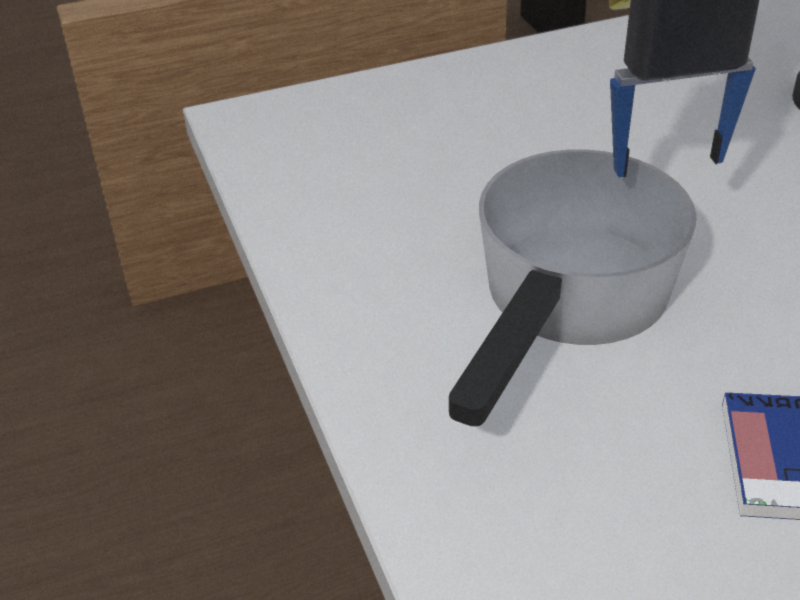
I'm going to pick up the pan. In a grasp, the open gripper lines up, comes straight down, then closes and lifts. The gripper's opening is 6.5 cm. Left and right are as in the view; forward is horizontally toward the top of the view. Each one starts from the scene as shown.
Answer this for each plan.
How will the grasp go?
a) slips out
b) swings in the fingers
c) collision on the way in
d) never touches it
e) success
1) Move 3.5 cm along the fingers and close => b
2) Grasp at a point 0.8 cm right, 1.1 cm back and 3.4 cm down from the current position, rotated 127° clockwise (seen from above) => b
